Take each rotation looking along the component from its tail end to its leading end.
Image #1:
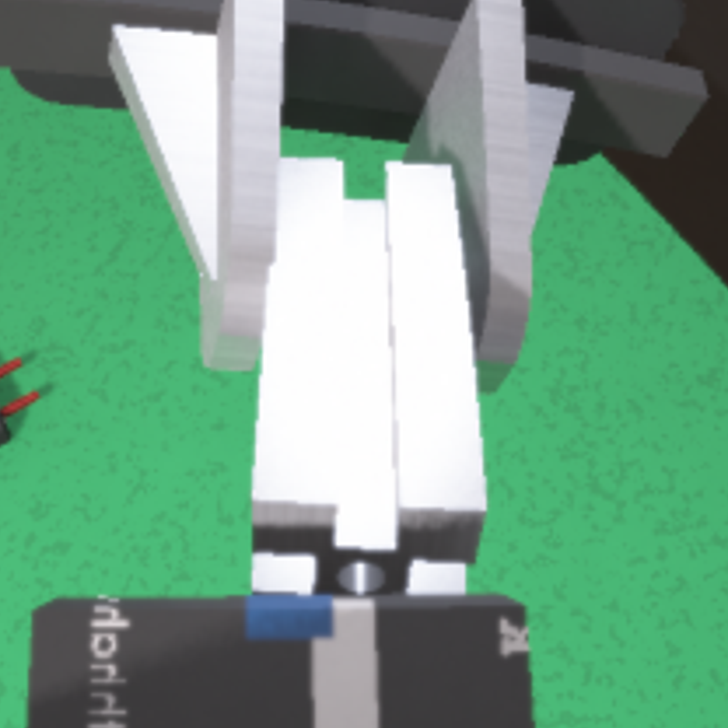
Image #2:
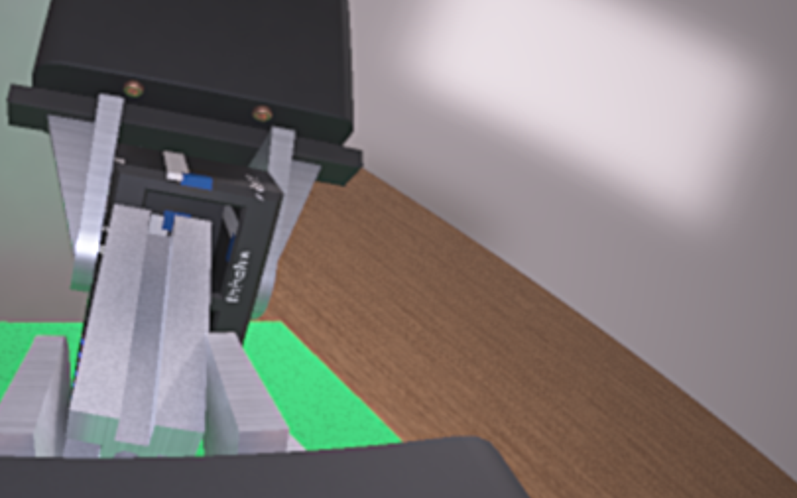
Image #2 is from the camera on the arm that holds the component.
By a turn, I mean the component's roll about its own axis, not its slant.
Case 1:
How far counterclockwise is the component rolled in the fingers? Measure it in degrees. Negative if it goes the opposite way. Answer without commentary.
-9
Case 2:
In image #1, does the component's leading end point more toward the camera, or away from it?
Toward
